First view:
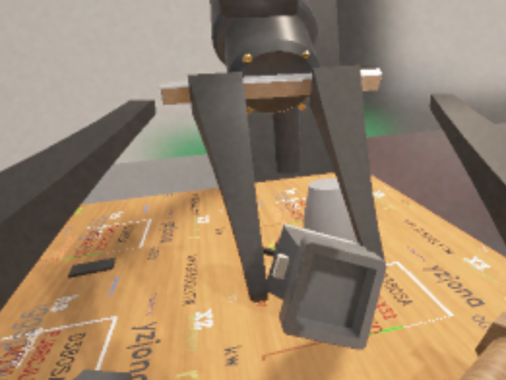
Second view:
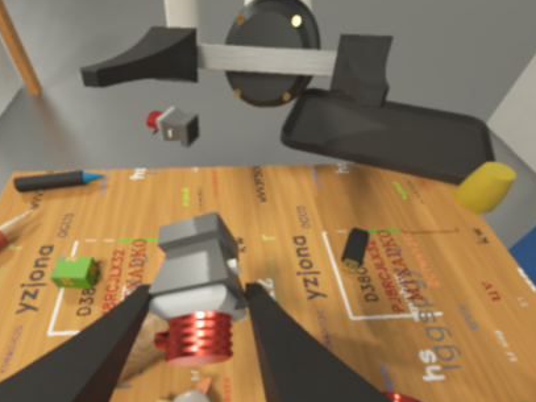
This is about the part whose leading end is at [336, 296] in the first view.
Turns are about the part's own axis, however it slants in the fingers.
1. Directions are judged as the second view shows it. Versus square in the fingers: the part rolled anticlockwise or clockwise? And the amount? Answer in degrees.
anticlockwise, 22°

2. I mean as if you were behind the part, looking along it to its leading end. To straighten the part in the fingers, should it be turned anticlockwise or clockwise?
clockwise

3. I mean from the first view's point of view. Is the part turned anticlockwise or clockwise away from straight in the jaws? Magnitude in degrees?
clockwise, 22°
